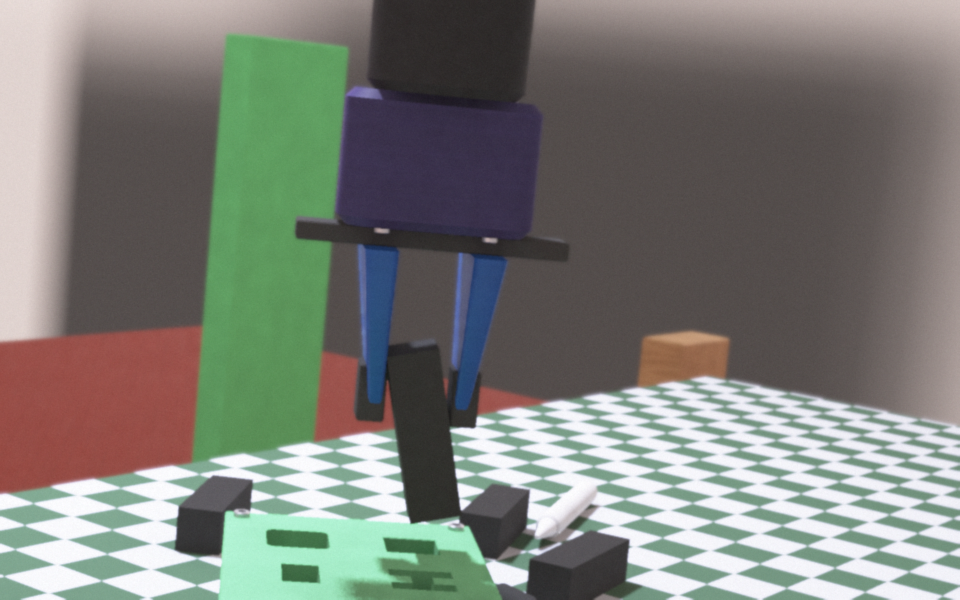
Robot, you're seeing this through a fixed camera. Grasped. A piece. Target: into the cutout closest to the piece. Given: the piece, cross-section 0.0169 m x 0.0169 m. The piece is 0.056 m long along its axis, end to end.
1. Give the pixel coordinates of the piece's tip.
(433, 512)
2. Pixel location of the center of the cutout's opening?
(411, 545)
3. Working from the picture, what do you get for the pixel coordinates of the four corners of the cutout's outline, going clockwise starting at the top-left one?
(383, 537), (435, 540), (440, 554), (387, 551)
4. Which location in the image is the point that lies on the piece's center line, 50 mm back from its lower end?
(413, 364)
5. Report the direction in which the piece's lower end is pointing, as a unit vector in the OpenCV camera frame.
[0.13, 0.97, 0.20]
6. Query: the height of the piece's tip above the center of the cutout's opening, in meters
0.0132 m
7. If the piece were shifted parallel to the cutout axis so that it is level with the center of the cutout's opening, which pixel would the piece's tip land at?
(429, 551)
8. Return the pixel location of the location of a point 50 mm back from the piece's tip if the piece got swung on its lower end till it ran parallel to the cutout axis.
(448, 362)
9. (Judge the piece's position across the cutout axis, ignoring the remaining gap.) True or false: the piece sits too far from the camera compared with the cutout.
False
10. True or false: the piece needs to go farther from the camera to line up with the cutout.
True
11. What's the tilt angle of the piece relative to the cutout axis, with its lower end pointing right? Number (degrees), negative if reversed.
+13
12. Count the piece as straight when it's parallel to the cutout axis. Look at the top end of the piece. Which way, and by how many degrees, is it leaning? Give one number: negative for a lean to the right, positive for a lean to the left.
+13°
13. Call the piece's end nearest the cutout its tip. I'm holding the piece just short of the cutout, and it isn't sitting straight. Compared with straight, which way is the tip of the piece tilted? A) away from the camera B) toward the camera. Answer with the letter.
A
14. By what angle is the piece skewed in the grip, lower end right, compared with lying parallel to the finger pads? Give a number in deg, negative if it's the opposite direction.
+13
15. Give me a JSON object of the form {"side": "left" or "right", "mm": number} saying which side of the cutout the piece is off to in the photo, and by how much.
{"side": "right", "mm": 6.2}
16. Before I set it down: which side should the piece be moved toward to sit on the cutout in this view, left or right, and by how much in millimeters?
Left, 6.2 millimeters
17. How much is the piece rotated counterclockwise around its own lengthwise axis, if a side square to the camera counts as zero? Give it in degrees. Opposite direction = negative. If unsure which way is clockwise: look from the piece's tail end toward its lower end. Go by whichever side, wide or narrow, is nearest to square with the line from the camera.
+3
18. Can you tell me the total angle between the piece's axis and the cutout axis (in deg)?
14 degrees
